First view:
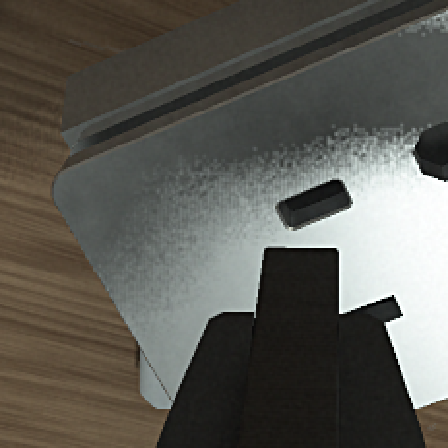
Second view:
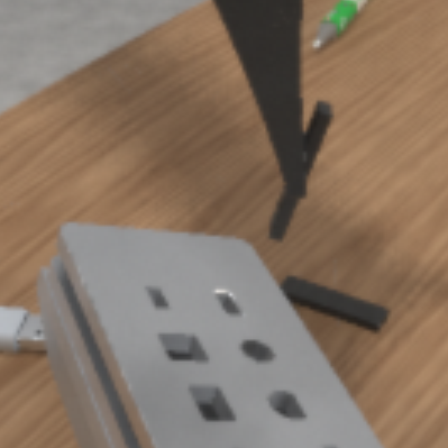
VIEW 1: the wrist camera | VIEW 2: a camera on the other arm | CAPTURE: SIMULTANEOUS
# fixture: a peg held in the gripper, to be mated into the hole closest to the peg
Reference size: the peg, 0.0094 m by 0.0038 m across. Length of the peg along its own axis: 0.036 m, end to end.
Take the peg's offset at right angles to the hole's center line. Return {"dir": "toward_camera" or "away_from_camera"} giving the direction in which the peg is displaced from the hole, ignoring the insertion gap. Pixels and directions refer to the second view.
{"dir": "away_from_camera"}
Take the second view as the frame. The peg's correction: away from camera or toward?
Toward the camera.
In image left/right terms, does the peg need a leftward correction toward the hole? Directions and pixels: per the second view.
Yes
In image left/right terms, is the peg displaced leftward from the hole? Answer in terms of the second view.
No
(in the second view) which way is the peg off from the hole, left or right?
right
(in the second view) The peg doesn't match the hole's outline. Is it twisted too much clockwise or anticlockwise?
clockwise
